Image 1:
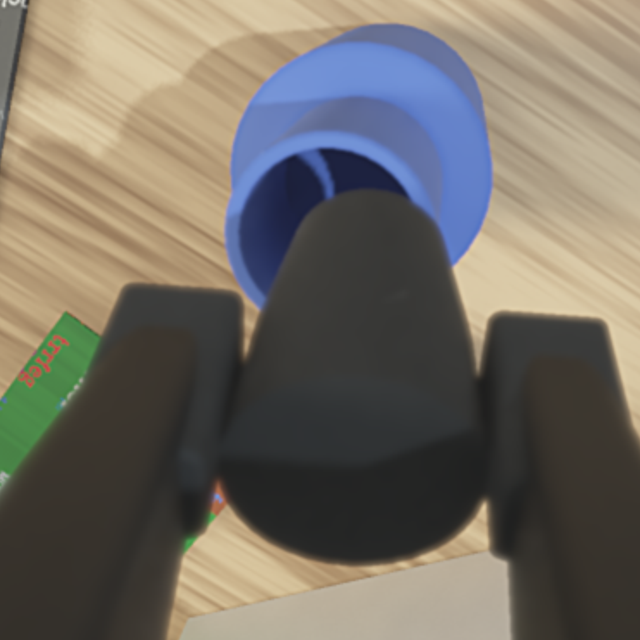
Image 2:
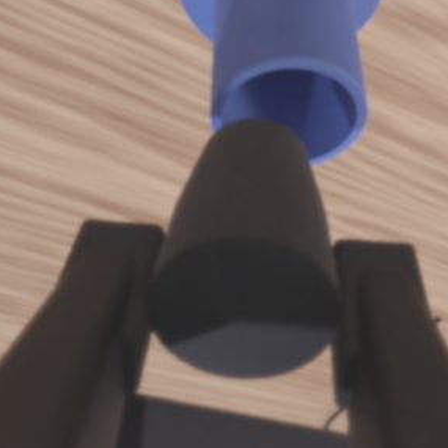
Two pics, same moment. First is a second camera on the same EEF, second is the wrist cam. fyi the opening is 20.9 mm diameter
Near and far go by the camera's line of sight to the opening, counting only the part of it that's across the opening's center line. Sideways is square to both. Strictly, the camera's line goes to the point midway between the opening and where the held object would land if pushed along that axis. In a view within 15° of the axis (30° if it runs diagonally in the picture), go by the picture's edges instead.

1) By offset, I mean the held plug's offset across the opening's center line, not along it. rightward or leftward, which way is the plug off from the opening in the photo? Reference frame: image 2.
leftward
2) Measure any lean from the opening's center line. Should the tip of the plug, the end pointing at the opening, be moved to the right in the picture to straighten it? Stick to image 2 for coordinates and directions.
No
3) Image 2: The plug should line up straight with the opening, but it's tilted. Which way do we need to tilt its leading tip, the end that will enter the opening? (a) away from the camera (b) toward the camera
b
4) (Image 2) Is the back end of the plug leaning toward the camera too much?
Yes
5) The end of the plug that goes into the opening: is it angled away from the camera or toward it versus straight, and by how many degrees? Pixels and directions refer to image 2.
Away from the camera, 18°
